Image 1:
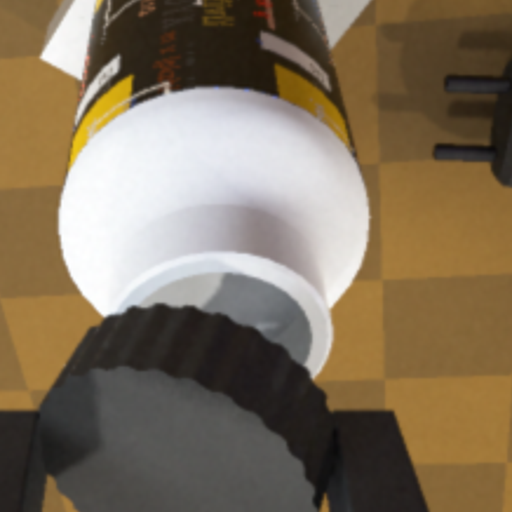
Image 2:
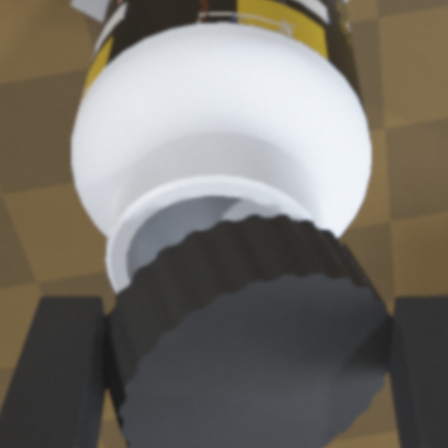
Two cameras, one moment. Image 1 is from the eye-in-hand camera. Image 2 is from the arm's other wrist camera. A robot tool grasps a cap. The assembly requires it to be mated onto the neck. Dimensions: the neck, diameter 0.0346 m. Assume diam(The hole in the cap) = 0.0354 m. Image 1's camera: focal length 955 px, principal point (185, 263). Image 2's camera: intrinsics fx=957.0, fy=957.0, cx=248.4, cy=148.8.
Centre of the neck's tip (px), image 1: (218, 344)
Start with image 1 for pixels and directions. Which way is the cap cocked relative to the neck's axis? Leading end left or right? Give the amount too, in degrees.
19° right
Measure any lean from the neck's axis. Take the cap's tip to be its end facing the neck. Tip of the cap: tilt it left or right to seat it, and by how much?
Left by 19°
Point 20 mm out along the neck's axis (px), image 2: (213, 364)
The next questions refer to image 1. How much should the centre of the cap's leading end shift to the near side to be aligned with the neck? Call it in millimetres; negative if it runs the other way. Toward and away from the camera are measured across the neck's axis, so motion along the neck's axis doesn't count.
1
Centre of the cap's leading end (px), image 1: (200, 412)
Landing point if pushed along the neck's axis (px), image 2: (235, 263)
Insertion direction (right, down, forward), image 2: [0.00, -0.57, 0.82]
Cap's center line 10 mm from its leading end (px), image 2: (257, 373)
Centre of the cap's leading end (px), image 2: (234, 323)
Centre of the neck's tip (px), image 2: (217, 267)
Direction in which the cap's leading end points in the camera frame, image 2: [-0.33, -0.55, 0.77]
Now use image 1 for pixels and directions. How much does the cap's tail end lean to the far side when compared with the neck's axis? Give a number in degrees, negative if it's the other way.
-1
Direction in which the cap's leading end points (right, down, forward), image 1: [0.33, -0.59, 0.74]
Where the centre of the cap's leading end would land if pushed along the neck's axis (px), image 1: (199, 348)
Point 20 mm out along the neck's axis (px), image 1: (222, 447)
